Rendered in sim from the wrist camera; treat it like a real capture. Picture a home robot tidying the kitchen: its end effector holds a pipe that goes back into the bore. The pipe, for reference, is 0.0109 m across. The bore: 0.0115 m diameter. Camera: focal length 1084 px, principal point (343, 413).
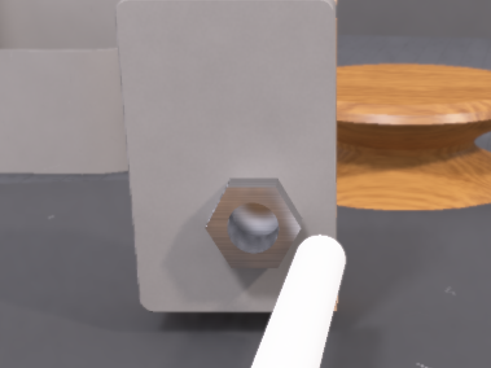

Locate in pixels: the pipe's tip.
(320, 259)
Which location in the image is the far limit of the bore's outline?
(249, 252)
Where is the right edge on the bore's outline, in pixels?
(278, 232)
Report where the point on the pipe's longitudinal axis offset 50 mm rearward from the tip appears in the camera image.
(292, 346)
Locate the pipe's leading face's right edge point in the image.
(344, 264)
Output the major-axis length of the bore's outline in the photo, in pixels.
52 px
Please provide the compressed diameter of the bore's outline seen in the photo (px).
50 px
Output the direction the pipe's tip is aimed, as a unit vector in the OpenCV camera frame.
[0.08, -0.44, 0.90]
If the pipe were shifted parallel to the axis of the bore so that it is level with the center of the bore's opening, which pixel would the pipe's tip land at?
(321, 250)
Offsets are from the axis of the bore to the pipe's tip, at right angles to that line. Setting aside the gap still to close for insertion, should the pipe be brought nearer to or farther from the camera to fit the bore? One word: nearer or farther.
nearer
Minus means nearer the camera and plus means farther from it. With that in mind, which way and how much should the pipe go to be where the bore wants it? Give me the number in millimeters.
-2.5 mm
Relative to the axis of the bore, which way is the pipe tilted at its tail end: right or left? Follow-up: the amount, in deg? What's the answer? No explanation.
Left, 5°
